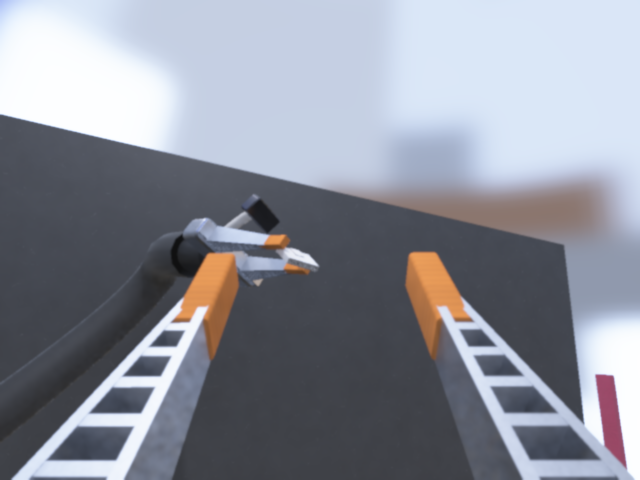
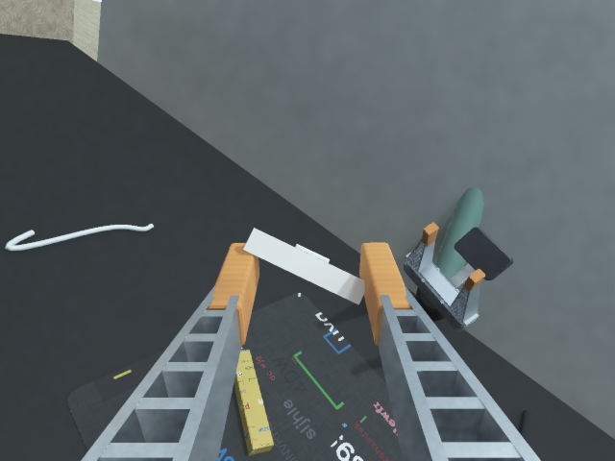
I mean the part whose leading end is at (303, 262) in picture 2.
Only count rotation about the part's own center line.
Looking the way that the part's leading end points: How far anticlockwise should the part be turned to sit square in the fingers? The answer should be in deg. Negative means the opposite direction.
+26

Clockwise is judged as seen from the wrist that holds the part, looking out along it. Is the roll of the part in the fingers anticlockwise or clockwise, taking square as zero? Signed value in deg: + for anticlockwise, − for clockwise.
-26

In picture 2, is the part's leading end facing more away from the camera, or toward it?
Away

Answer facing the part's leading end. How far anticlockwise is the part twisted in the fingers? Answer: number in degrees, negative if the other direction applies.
+26

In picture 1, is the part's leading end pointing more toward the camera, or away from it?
Toward

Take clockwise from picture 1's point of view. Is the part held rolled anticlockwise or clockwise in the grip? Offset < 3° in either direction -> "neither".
Anticlockwise
